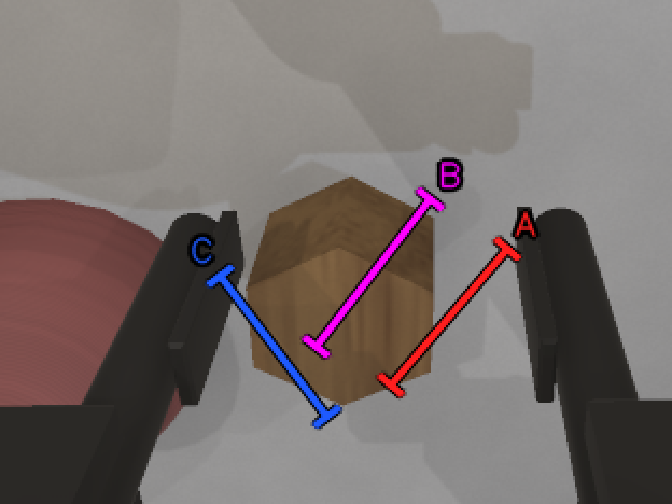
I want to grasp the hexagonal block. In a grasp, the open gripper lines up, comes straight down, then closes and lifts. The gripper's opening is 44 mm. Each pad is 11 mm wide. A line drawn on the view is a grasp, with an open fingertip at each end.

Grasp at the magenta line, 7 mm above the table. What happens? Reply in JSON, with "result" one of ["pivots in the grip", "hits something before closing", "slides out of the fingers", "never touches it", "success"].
{"result": "success"}
